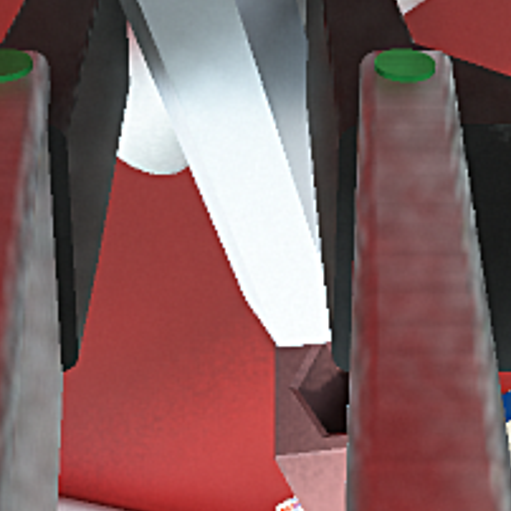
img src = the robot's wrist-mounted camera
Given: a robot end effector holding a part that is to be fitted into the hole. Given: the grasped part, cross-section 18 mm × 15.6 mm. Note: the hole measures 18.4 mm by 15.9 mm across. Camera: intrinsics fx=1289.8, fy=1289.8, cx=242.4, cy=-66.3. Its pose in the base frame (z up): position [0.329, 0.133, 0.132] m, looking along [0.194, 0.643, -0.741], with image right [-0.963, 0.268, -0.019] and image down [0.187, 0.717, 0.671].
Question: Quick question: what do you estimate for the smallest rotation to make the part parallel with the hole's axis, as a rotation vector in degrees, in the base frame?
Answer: [5, 0, 4]
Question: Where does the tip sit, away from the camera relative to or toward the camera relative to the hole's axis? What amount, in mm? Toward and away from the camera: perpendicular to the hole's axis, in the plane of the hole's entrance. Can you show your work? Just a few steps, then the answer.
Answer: Tip at (308, 290), hole at (353, 379)
Gap along the axis ≈ 30.4 mm
Pushed straight in, it lands at (355, 397)
Its miss has a component of 17.0 px toward the camera
Scale that way ≈ 5.89 px/mm
Offset = 17.0 / 5.89 = 2.9 mm
So: 2.9 mm toward
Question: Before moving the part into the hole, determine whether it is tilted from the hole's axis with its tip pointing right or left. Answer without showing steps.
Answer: left
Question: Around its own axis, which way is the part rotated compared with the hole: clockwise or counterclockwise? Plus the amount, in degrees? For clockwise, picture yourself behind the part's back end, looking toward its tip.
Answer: 1° counterclockwise
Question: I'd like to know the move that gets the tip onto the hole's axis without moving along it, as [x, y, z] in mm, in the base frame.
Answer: [0.1, 0.0, -3.0]
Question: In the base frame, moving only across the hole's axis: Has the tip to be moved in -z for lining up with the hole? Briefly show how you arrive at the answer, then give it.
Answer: Move right ≈ 0.8 mm, along [-0.94, 0.00, -0.33]
Move away from the camera ≈ 2.9 mm, along [0.33, 0.00, -0.94]
z: 0.8 × -0.33 + 2.9 × -0.94 = -3.0 mm
So: yes
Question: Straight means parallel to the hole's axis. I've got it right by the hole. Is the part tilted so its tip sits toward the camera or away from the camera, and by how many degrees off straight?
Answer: Tip away from the camera, 6°
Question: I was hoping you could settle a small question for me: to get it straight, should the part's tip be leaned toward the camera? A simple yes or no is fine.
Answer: Yes
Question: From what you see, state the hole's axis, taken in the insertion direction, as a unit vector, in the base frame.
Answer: [0.00, 1.00, 0.00]
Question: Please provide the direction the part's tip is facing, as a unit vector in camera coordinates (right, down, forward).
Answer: [0.20, 0.67, 0.71]
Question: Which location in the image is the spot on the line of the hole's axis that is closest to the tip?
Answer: (307, 272)
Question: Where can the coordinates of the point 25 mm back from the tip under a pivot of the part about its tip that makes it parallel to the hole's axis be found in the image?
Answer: (262, 184)
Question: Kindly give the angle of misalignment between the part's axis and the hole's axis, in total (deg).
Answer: 6
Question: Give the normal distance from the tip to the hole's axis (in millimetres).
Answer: 3.0
